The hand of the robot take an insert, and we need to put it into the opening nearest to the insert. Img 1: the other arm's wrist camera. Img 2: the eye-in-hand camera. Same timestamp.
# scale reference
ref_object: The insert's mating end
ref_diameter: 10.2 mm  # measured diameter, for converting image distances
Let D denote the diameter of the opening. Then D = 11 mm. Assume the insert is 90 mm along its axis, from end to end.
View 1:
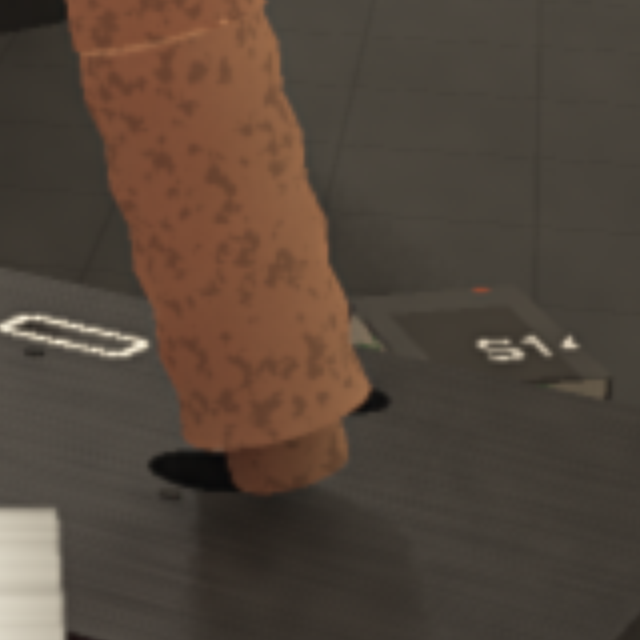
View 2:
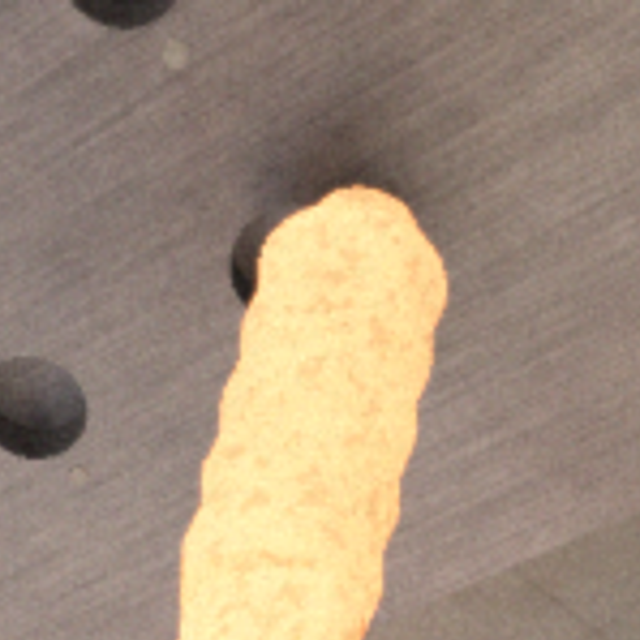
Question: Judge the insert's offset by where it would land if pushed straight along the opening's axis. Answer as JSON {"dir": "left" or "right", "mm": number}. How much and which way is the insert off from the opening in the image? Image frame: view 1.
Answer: {"dir": "right", "mm": 6.9}
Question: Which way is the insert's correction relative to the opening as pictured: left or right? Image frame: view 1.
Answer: Left
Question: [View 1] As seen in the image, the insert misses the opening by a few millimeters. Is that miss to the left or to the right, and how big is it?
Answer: To the right, 6.9 mm
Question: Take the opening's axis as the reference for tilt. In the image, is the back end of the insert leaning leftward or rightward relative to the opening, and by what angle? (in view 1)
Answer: Leftward, 21°
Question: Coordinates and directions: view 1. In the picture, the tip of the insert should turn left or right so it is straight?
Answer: left
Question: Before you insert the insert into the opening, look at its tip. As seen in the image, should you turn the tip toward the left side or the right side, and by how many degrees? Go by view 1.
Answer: The left side, 21 degrees
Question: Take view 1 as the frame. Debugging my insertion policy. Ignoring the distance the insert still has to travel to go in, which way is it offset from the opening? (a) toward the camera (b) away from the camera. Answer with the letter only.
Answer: a
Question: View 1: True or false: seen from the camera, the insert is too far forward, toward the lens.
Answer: True
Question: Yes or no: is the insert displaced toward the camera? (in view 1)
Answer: Yes
